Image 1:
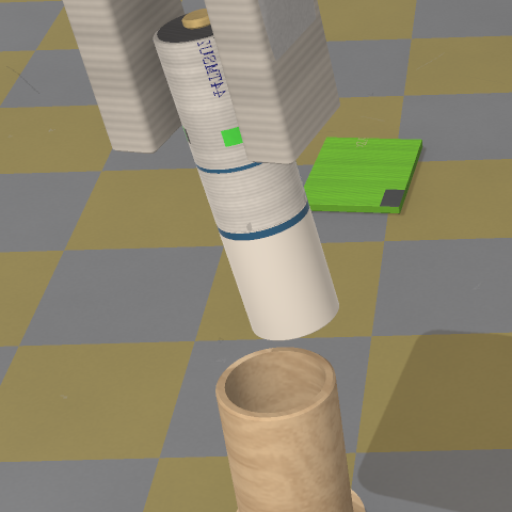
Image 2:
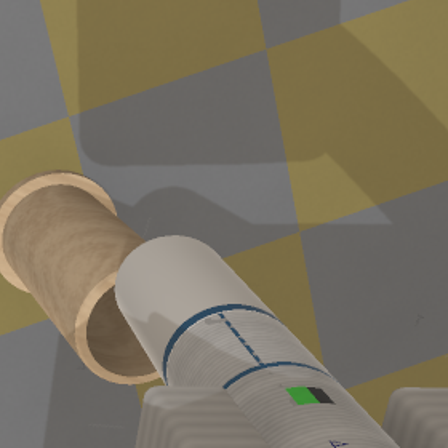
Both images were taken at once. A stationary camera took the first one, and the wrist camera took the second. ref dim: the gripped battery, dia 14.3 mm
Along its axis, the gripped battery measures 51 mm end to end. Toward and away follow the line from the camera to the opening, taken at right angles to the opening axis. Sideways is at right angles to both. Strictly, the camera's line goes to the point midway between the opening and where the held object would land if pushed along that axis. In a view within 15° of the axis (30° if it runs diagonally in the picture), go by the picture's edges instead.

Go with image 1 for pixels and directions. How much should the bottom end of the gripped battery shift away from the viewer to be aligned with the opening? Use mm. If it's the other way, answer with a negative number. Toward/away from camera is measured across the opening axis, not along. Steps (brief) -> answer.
Image 1: leading end at [296, 317], opening at [275, 381]
Image 2: leading end at [169, 285], opening at [140, 326]
Let g be the gap along the axis, d the offset away from image 1's camera, and s the offset to the right in image 1
s ≈ 4.7 mm
In image 1 it looks 9.5 mm out along the axis: 0.8 g + 0.6 d - 0.01 s = 9.5
In image 2 it looks -1.4 mm out along the axis: 0.64 g - 0.75 d + 0.17 s = -1.4
Solving: g = 5.9 mm, d = 8.0 mm
=> -8.0

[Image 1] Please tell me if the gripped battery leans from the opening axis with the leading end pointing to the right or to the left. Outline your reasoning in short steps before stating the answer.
Leading end at [296, 317]
50 mm back along its center line: [201, 22]
If it were straight, that would be at [253, 25]
The difference has a component of 51.3 px to the left
At about 7.21 px/mm, that's 51.3 / 7.21 = 7.1 mm
Its back end leans asin(7.1 / 50) = 8° that way, so its leading end points to the right
=> Right

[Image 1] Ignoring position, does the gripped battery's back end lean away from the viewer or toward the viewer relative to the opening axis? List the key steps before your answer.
If it were straight, the gripped battery would be seen about 55° from end-on
It's seen about 61° from end-on
Its back end leans 61 - 55 = 6° away from the viewer, so its leading end points toward the viewer
=> Away

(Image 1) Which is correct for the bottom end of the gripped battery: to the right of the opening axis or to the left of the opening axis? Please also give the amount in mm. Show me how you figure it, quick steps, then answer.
Leading end at [296, 317], opening at [275, 381]
Gap along the axis ≈ 5.9 mm
Pushed straight in, it lands at [300, 346]
Its miss has a component of 30.0 px to the right
Scale that way ≈ 6.35 px/mm
Offset = 30.0 / 6.35 = 4.7 mm
=> Right, 4.7 mm
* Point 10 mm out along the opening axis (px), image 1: [267, 329]
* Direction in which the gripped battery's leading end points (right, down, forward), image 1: [0.19, 0.84, 0.51]
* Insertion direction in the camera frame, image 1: [0.03, 0.82, 0.57]
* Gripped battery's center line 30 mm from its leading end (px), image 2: [279, 429]
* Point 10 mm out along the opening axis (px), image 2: [179, 366]
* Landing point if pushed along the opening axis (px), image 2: [147, 264]

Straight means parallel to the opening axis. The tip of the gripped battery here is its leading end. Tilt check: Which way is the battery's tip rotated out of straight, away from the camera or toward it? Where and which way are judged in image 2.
The tip is rotated 7° away from the camera.

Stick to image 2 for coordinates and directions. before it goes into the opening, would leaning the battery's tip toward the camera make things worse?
no
